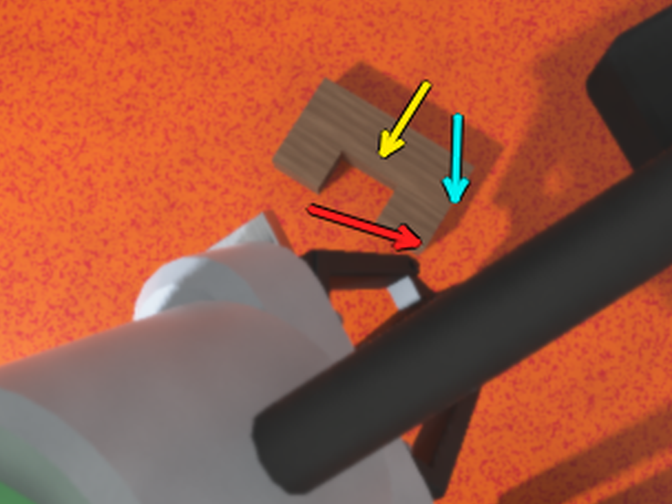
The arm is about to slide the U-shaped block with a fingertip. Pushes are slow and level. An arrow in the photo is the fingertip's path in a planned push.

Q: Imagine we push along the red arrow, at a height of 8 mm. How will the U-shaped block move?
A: It slides, and turns counterclockwise by about 25° (seen from above).
